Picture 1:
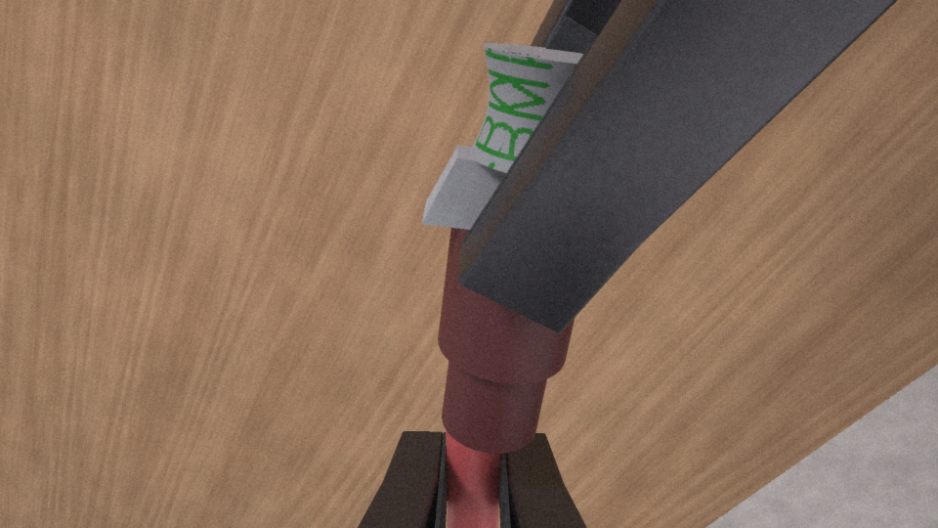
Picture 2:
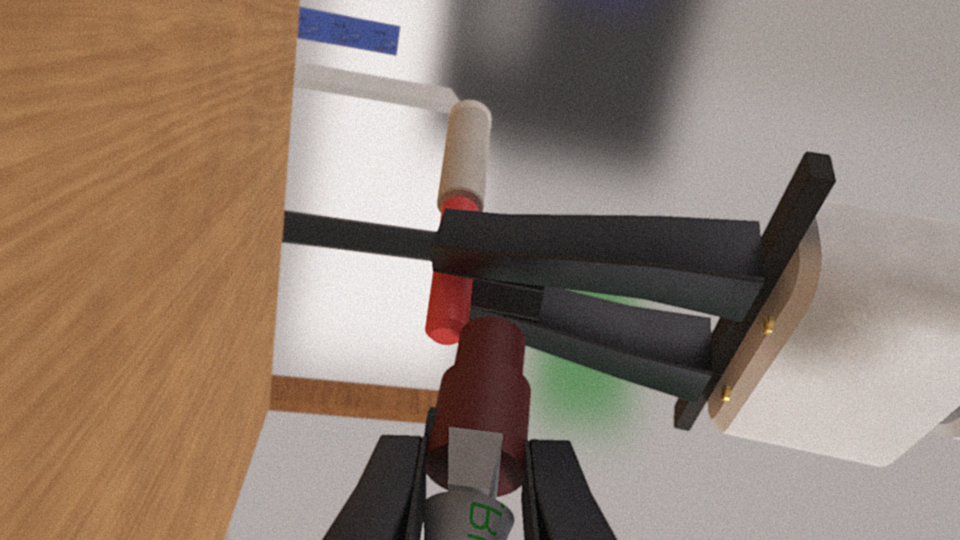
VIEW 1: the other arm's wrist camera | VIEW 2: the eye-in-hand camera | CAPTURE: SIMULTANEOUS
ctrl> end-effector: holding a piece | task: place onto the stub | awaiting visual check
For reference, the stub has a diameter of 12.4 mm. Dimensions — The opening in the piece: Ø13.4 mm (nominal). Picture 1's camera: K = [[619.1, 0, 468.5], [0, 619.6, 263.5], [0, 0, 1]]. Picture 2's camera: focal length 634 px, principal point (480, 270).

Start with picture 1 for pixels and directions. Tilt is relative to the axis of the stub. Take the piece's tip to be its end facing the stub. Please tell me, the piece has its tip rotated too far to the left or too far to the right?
Too far to the left.

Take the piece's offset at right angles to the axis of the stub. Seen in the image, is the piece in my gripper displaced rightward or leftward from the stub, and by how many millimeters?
Rightward, 3 mm

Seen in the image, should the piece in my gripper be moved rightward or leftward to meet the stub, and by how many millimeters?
Leftward, 3 mm

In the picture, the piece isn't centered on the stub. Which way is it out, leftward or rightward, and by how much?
Rightward, 3 mm

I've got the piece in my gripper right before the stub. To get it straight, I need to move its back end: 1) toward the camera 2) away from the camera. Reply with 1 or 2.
1

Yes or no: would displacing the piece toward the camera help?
No
